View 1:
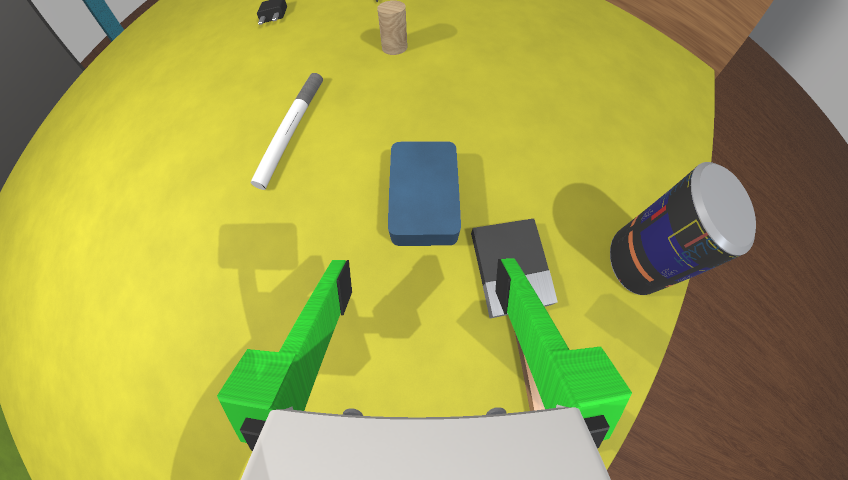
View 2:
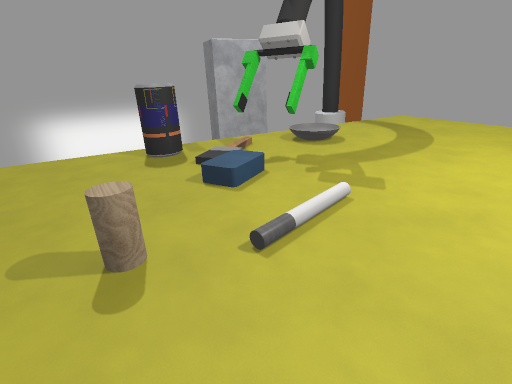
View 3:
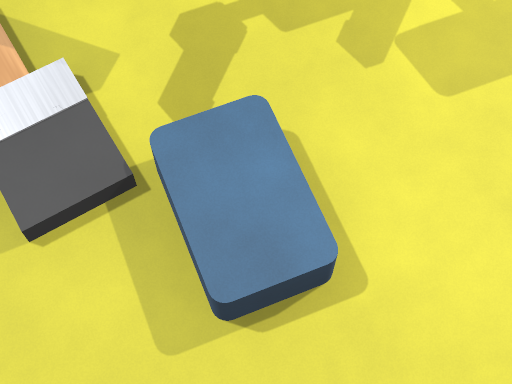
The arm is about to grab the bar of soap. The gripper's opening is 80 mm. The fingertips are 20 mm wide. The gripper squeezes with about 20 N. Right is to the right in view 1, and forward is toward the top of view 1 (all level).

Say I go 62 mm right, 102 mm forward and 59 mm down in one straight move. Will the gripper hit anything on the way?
Yes
